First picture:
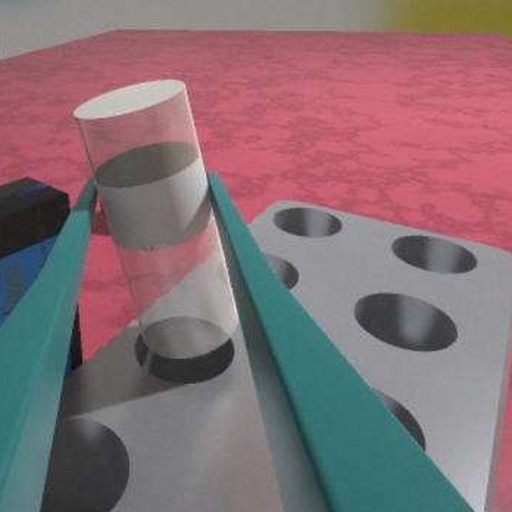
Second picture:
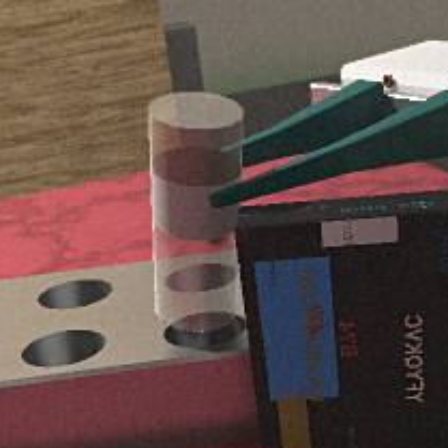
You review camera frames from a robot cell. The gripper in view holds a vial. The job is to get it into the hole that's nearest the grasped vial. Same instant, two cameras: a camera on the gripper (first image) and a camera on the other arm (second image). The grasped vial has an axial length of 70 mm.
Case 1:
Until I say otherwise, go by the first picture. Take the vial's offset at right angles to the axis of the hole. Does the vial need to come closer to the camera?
Yes.

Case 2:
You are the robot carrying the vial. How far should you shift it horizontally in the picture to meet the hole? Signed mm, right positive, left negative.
-2 mm

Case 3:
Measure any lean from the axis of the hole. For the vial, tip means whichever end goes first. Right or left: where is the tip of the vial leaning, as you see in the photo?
right

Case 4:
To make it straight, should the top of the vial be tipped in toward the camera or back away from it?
It should be tipped 2 degrees back away from the camera.
